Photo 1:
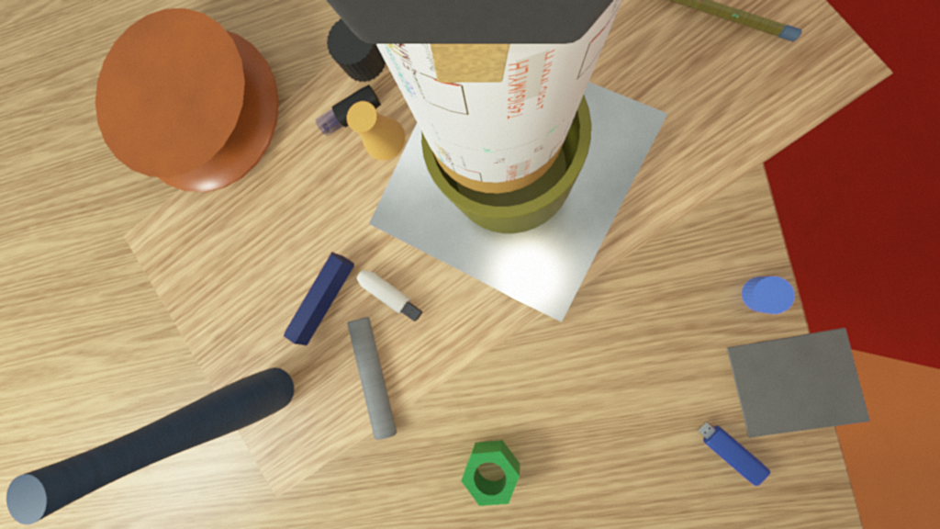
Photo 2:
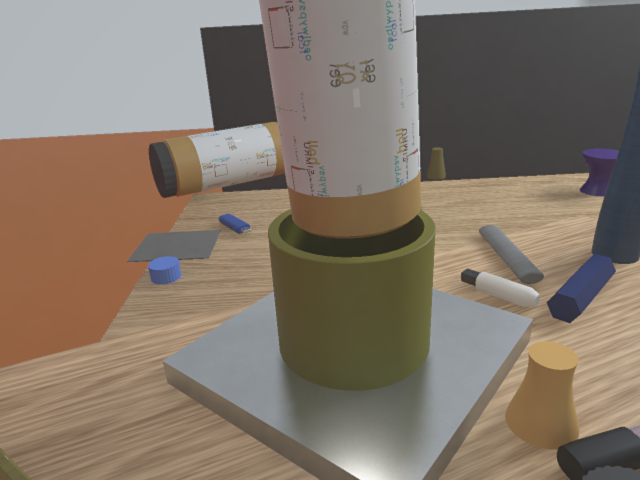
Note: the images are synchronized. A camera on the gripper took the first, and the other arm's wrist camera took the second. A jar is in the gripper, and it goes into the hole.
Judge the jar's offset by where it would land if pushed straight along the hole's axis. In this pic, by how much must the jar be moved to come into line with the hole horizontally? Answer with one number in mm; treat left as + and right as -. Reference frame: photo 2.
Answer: +2.7 mm
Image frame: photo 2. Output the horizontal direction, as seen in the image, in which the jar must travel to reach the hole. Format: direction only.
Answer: left
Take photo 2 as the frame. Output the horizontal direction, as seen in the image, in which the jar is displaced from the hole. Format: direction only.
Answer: right
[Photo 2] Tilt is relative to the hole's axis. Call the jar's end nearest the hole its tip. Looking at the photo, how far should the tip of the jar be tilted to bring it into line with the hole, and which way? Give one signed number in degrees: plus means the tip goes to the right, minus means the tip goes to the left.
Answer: -4°
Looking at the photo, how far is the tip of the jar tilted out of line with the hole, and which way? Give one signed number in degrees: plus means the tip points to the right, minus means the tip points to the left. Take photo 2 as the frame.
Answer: 4°
